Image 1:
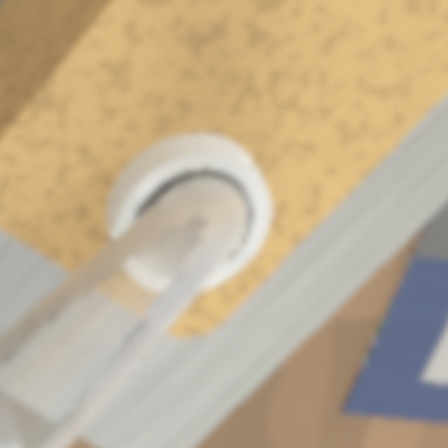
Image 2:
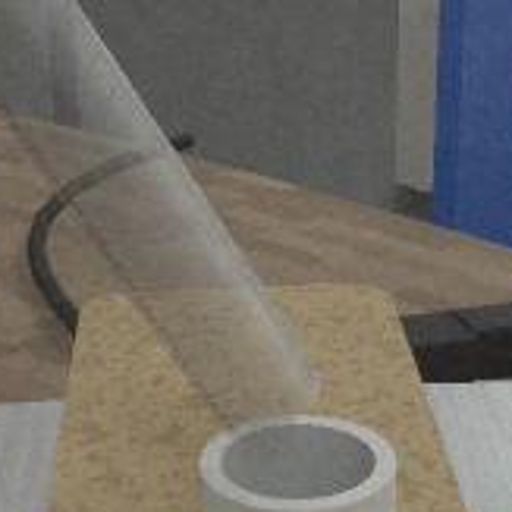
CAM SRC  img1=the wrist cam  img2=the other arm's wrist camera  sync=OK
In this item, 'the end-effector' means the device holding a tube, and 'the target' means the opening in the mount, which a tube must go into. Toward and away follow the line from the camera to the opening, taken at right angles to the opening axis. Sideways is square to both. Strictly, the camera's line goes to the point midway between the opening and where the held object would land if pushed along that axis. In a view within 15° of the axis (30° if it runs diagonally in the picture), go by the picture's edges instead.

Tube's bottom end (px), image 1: (201, 221)
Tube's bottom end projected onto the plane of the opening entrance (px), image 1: (192, 202)
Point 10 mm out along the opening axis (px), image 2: (297, 367)
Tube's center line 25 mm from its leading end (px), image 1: (157, 265)
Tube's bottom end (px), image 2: (273, 404)
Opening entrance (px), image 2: (298, 460)
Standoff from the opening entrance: 5 mm
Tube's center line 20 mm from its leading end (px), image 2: (164, 243)
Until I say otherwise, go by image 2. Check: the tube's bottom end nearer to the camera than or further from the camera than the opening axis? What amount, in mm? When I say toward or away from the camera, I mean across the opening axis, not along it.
2 mm further
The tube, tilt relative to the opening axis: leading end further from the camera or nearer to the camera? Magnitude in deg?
5° further
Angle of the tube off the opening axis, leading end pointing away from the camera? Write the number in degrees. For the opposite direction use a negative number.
5
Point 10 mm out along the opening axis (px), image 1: (210, 263)
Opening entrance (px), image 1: (192, 225)
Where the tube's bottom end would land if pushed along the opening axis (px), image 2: (274, 449)
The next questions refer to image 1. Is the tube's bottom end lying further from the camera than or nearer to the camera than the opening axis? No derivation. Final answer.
Nearer
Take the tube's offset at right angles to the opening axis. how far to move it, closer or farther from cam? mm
farther, 3 mm
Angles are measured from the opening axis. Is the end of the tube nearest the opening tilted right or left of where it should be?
right
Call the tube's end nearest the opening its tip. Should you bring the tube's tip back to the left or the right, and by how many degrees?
The left, 14°
